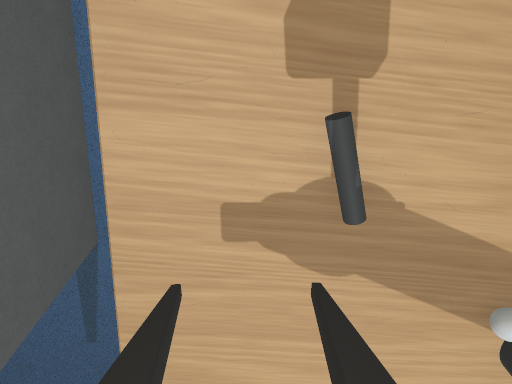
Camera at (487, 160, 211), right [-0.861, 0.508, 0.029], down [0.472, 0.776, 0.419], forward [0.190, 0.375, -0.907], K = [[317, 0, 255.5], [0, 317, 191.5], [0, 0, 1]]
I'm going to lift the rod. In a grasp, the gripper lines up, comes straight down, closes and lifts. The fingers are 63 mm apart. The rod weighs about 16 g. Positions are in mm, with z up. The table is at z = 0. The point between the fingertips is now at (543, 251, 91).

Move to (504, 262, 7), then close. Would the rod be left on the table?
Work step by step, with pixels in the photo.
Open fingertips: (255, 194) and (343, 193)
Their height above the table: 7 mm
Way in: a finger hits the rod at (351, 195).
Answer: Yes
